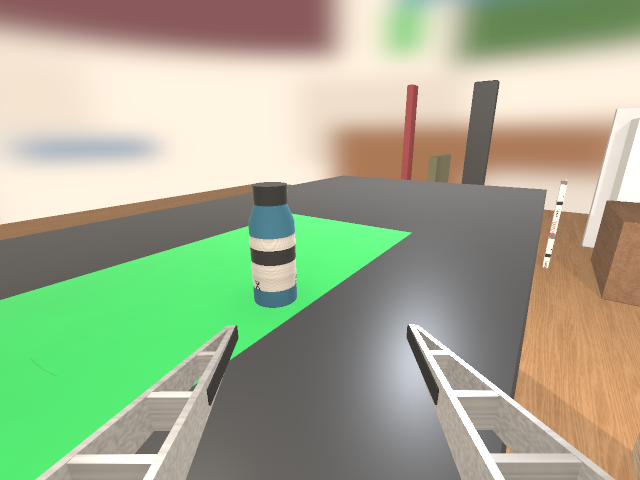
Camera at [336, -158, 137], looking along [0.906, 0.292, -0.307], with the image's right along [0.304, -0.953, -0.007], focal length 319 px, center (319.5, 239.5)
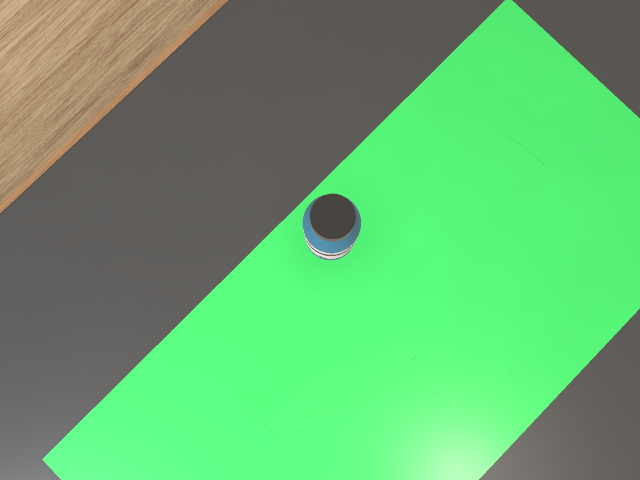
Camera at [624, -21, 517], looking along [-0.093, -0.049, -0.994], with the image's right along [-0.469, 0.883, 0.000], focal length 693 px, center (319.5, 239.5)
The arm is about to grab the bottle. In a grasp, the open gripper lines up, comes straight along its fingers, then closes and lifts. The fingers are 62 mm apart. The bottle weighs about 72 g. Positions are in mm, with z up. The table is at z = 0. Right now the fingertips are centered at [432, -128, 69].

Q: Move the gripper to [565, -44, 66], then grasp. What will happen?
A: It's held firmly, and lifts cleanly.
